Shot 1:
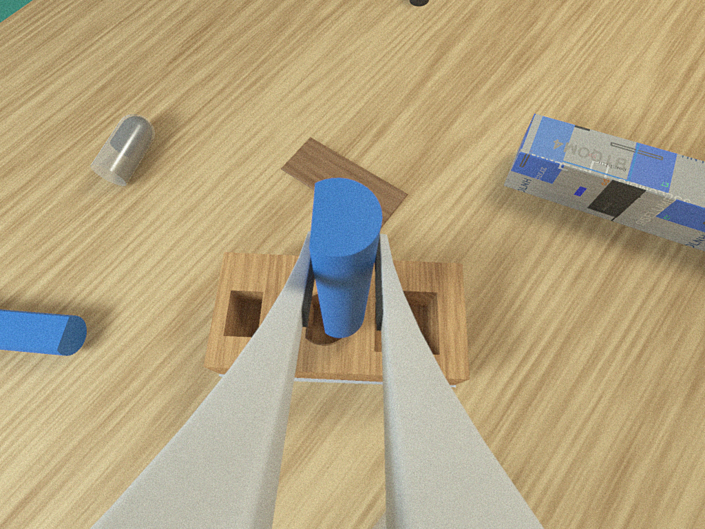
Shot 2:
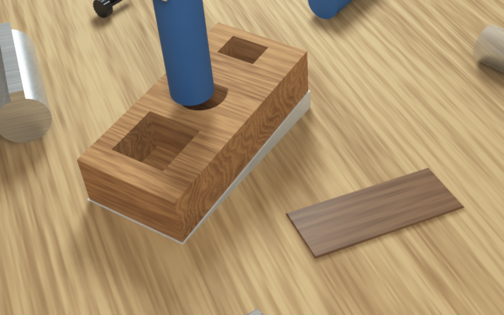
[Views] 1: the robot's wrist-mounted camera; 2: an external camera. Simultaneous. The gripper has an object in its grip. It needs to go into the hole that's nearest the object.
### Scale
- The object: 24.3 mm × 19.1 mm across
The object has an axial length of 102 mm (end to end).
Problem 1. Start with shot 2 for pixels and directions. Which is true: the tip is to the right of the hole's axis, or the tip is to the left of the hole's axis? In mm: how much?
Left, 5.0 mm

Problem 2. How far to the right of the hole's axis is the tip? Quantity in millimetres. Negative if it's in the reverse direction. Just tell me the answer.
-5.0

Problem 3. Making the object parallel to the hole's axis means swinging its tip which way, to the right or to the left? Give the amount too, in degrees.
0°

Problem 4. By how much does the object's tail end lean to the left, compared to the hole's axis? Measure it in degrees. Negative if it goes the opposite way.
0

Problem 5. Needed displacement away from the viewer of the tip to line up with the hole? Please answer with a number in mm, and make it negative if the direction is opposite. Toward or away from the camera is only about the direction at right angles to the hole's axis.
6.1

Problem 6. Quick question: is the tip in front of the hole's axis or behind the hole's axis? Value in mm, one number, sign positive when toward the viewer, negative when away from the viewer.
6.1

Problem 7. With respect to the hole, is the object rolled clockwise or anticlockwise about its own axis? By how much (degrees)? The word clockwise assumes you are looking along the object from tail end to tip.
0°
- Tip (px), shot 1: [340, 314]
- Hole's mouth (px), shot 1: [325, 317]
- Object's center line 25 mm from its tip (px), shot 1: [340, 299]
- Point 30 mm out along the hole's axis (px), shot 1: [322, 300]
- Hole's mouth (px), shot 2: [201, 92]
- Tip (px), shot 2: [192, 90]
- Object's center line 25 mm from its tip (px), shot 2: [186, 54]
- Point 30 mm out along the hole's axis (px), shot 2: [195, 49]
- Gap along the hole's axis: 7.5 mm
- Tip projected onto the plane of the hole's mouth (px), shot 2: [193, 100]
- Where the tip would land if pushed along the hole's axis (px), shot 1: [340, 317]

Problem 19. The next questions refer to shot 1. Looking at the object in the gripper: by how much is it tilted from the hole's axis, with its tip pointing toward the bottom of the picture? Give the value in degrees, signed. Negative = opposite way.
0
